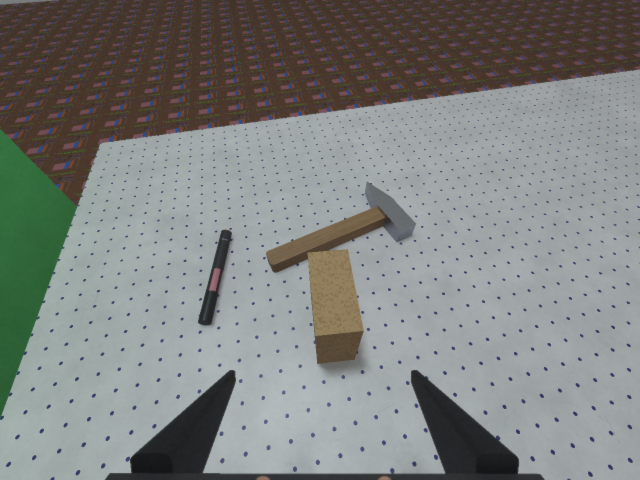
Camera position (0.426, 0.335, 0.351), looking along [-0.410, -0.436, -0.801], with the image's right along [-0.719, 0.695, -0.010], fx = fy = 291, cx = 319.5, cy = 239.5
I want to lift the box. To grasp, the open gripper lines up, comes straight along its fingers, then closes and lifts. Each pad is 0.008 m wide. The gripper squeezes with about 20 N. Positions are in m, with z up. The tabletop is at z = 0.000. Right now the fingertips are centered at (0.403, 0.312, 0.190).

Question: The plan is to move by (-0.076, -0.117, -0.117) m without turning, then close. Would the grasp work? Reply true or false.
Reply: false
